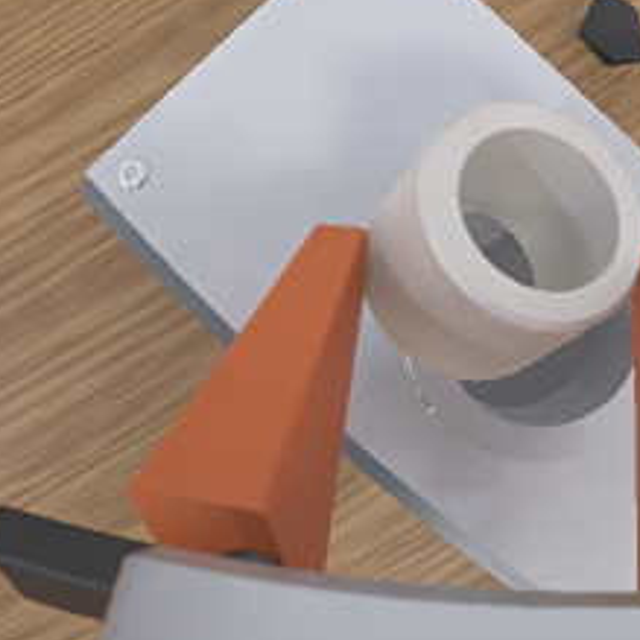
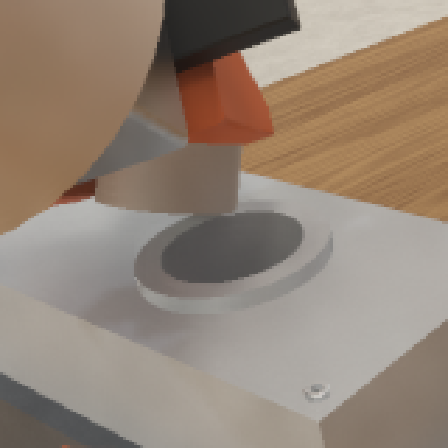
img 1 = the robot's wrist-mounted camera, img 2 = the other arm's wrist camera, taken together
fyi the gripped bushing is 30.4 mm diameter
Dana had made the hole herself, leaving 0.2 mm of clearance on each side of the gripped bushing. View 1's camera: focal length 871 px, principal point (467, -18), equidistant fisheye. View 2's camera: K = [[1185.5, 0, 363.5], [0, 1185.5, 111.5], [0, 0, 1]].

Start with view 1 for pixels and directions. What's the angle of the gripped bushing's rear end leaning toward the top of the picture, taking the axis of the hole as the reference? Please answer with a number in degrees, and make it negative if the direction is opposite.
19
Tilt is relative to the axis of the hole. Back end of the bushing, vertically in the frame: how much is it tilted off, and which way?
19°, up
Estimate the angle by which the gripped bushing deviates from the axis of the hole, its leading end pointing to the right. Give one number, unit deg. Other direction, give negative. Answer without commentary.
-14
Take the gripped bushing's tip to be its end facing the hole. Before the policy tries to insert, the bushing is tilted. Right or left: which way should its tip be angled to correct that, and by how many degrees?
Right, 14 degrees
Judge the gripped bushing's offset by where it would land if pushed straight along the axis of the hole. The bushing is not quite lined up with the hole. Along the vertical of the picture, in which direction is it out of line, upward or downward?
Upward
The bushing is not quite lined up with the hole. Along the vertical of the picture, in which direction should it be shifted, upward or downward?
Downward
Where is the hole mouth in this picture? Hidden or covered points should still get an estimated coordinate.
(546, 327)
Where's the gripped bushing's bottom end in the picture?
(465, 275)
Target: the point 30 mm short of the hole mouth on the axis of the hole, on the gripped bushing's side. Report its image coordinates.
(612, 336)
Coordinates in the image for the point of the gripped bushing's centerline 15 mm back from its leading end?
(512, 234)
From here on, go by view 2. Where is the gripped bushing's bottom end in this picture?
(166, 204)
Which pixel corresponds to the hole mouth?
(232, 245)
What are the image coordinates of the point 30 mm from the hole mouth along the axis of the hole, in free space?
(203, 115)
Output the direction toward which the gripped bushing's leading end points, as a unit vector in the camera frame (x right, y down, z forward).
[-0.08, 1.00, 0.03]
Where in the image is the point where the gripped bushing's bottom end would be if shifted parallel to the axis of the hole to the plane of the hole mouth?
(174, 237)
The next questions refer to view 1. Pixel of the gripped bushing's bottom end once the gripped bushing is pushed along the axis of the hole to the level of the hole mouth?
(456, 276)
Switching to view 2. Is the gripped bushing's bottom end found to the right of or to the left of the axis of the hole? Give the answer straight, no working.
left
